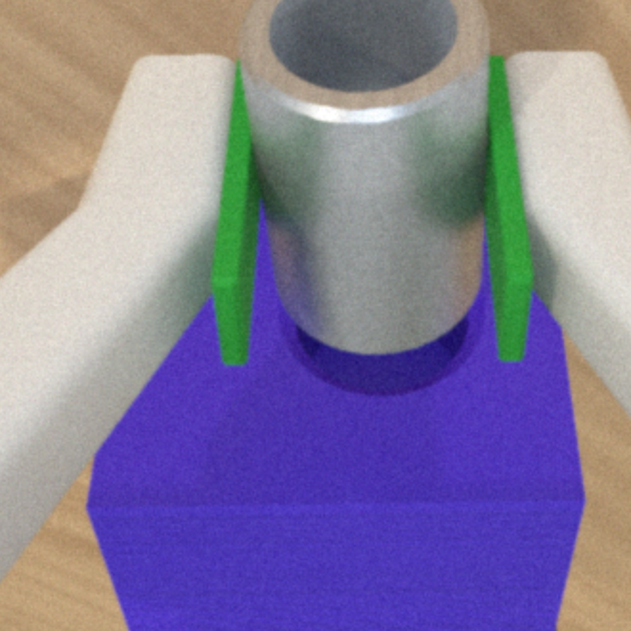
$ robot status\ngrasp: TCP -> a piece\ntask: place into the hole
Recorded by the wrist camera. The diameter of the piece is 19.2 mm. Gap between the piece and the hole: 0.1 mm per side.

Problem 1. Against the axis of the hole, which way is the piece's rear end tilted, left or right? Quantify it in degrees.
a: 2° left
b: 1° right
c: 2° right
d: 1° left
a
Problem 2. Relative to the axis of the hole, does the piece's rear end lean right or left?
Left
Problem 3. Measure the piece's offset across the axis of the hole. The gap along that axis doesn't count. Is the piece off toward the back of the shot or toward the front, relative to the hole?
Toward the front
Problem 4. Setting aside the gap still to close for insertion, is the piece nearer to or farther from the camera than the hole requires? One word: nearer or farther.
nearer
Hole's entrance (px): x=381, y=304
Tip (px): x=378, y=264
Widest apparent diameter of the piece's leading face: 207 px
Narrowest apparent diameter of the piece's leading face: 167 px
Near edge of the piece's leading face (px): x=378, y=353
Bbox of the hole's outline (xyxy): [294, 235, 469, 380]
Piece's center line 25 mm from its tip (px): x=365, y=70
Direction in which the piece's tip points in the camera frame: [0.03, 0.72, 0.69]
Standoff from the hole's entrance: 21.6 mm
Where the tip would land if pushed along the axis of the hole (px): x=378, y=390
